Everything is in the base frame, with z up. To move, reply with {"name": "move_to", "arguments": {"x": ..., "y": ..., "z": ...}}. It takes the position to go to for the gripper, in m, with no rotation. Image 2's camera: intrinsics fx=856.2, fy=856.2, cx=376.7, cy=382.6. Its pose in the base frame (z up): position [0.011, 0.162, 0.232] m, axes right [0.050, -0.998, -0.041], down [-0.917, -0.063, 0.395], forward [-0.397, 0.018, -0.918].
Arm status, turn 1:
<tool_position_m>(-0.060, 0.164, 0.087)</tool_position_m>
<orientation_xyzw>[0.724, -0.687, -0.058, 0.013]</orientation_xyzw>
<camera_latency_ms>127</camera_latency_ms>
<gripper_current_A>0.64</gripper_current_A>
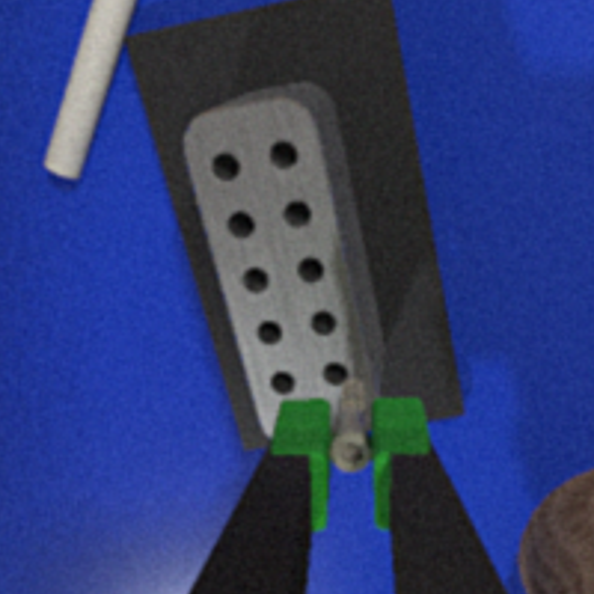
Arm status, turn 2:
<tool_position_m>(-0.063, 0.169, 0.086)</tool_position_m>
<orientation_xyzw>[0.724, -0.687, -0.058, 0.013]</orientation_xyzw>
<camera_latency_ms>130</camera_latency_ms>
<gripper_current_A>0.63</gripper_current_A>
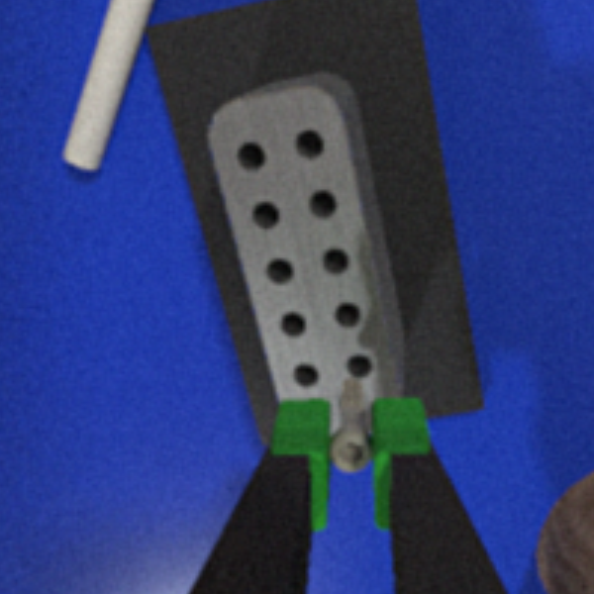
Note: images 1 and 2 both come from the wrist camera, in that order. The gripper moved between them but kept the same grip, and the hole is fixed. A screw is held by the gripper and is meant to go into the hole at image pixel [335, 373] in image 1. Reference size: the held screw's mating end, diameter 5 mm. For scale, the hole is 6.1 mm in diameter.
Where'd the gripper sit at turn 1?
(-0.060, 0.164, 0.087)
